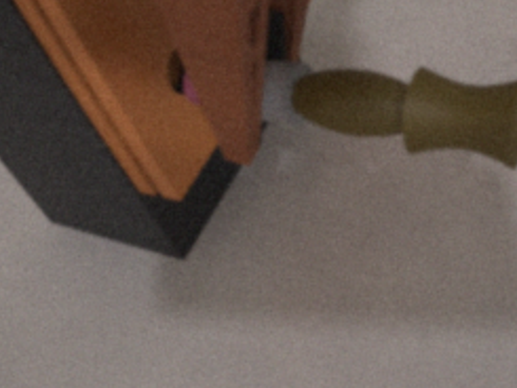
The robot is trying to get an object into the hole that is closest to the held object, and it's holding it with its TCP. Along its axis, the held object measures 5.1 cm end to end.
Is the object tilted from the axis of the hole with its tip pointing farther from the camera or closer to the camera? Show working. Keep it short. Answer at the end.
Tip at (196, 81)
30 mm back along its center line: (372, 104)
If it were straight, that would be at (370, 96)
The difference has a component of 3.1 px farther from the camera
At about 3.03 px/mm, that's 3.1 / 3.03 = 1.0 mm
Its tail end leans asin(1.0 / 30) = 2° that way, so its tip points closer to the camera
Final answer: closer

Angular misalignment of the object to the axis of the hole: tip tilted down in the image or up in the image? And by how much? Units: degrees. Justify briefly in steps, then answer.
Tip at (196, 81)
30 mm back along its center line: (372, 104)
If it were straight, that would be at (370, 96)
The difference has a component of 8.1 px down in the image
At about 7.35 px/mm, that's 8.1 / 7.35 = 1.1 mm
Its tail end leans asin(1.1 / 30) = 2° that way, so its tip points up in the image
Final answer: 2° up

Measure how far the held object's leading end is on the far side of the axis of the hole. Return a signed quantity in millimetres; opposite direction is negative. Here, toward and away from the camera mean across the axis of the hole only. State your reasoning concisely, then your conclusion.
Tip at (196, 81), hole at (183, 69)
Gap along the axis ≈ 5.8 mm
Pushed straight in, it lands at (168, 79)
Its miss has a component of 14.6 px closer to the camera
Scale that way ≈ 3.91 px/mm
Offset = 14.6 / 3.91 = 3.7 mm
Final answer: -3.7

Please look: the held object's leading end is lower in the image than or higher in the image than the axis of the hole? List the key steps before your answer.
Tip at (196, 81), hole at (183, 69)
Gap along the axis ≈ 5.8 mm
Pushed straight in, it lands at (168, 79)
Its miss has a component of 10.9 px down in the image
Scale that way ≈ 6.09 px/mm
Offset = 10.9 / 6.09 = 1.8 mm
Final answer: lower

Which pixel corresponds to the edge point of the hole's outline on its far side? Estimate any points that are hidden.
(198, 70)

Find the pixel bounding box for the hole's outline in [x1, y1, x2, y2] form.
[168, 46, 198, 92]

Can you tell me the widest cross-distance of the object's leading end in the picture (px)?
43

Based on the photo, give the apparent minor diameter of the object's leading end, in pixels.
26

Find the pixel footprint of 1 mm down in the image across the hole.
6.0

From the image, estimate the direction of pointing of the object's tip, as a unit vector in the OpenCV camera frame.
[-0.88, -0.12, 0.46]

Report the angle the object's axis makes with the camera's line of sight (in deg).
53

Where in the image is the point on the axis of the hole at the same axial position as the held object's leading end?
(211, 71)
